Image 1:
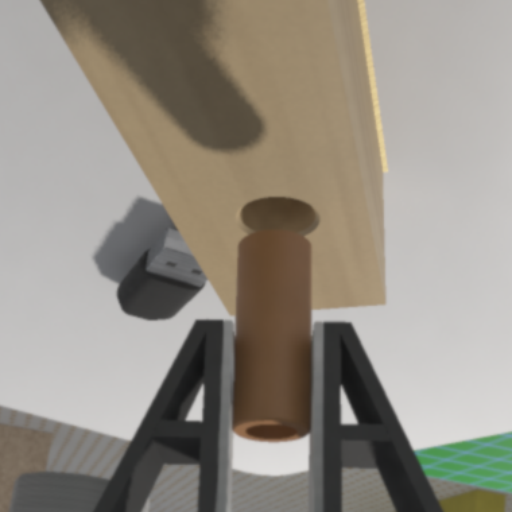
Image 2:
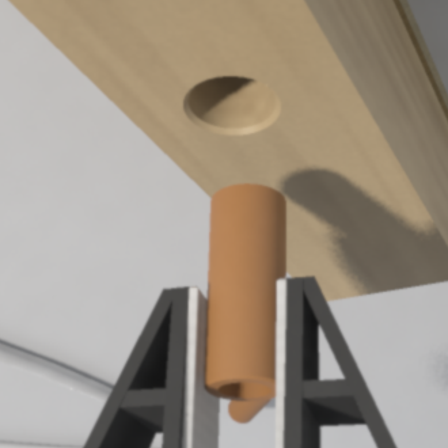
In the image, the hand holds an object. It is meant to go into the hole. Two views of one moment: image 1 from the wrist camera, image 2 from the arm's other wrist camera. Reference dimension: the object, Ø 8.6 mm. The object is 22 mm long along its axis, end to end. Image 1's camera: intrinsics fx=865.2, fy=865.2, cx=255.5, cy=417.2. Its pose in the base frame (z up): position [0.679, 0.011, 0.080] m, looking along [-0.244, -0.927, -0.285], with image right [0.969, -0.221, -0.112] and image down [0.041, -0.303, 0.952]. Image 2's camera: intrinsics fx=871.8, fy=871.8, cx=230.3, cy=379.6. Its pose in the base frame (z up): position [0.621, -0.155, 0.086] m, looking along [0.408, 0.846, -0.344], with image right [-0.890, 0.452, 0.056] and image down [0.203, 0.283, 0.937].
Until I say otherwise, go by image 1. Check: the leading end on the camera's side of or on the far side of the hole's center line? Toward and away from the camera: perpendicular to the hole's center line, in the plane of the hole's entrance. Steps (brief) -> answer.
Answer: Image 1: leading end at [274, 248], hole at [277, 219]
Image 2: leading end at [248, 203], hole at [232, 107]
Let g be the gap along the axis, d the offset away from image 1's camera, and s the offset to the right in image 1
s ≈ -0.3 mm
In image 1 it looks 3.3 mm out along the axis: 0.86 g + 0.51 d = 3.3
In image 2 it looks 10.4 mm out along the axis: 0.82 g - 0.55 d + 0.16 s = 10.4
Solving: g = 8.0 mm, d = -7.0 mm
Answer: camera's side
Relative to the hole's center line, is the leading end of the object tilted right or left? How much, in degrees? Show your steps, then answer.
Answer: Leading end at [274, 248]
20 mm back along its center line: [271, 412]
If it were straight, that would be at [271, 412]
The difference has a component of 0.0 px left
At about 9.17 px/mm, that's 0.0 / 9.17 = 0.0 mm
Its tail end leans asin(0.0 / 20) = 0° that way
Answer: 0 deg
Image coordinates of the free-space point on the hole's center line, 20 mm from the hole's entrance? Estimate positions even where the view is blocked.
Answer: [274, 367]
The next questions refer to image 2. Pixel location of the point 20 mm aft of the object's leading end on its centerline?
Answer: [245, 370]
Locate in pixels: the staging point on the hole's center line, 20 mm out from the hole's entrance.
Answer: [227, 274]
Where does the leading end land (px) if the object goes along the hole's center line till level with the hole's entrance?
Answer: [249, 142]
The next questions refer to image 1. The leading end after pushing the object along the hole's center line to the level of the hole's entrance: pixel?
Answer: [276, 188]
